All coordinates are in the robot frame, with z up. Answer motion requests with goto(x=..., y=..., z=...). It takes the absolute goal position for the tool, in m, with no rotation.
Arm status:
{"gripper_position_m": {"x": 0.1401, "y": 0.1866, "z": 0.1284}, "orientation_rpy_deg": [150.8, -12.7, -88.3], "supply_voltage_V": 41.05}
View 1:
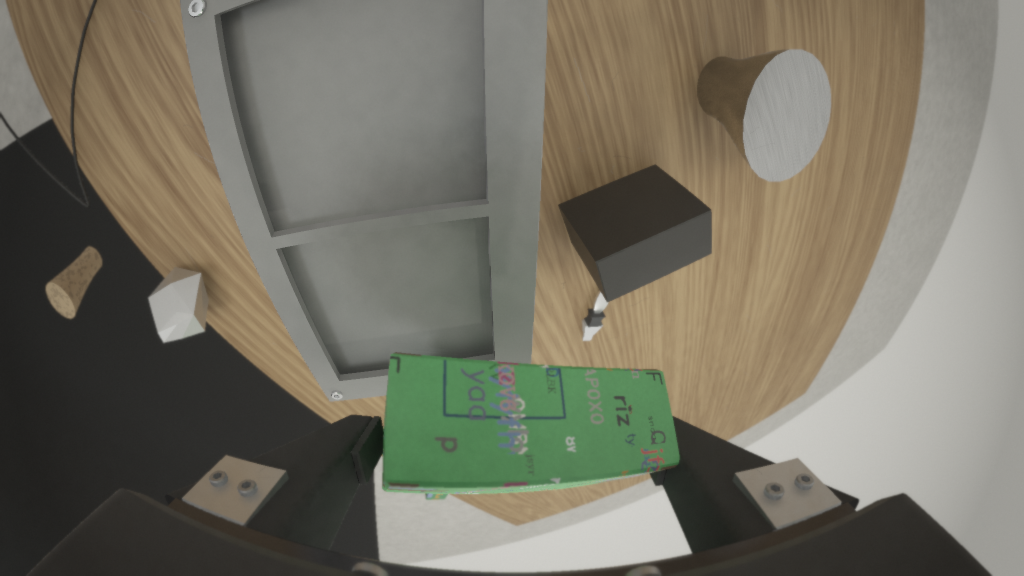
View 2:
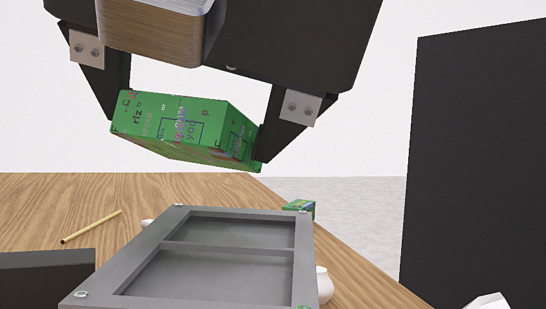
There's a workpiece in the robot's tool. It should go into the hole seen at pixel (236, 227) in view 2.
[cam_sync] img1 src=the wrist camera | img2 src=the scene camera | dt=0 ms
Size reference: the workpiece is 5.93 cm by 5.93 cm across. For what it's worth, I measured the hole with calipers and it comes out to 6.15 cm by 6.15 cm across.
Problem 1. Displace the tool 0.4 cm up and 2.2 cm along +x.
goto(x=0.1621, y=0.1866, z=0.1324)
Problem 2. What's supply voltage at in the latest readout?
41.05 V
